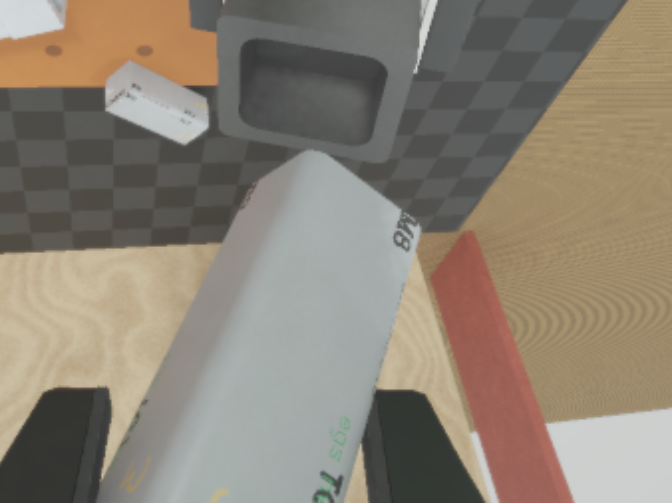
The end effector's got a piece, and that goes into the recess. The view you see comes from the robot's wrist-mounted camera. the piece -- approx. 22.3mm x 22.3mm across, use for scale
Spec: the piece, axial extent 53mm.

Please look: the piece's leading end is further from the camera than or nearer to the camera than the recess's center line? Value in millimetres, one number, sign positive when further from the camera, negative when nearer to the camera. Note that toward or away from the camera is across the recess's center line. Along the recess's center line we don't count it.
11.1
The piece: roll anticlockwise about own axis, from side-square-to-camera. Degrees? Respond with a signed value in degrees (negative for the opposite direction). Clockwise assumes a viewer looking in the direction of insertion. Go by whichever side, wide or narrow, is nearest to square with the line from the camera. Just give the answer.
-24
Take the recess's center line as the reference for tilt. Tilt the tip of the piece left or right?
Left
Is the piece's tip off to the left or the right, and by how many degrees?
The right, 12°
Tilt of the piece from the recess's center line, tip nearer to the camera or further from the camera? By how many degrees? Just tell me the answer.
0 degrees
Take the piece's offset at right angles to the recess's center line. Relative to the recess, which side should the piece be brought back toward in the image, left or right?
Left
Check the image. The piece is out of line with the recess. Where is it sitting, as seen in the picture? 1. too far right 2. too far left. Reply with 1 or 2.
1
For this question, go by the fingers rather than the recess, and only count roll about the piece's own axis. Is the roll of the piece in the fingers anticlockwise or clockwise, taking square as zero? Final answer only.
clockwise
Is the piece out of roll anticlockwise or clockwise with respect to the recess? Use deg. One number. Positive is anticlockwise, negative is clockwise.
-29
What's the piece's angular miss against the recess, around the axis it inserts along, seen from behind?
29 degrees clockwise
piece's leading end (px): (331, 208)
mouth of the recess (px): (308, 95)
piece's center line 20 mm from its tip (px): (284, 326)
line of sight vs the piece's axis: 60 degrees
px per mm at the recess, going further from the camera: 3.9
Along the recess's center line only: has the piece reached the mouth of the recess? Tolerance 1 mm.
no
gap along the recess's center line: 12.9 mm
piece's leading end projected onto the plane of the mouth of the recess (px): (340, 143)
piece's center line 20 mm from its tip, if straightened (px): (312, 335)
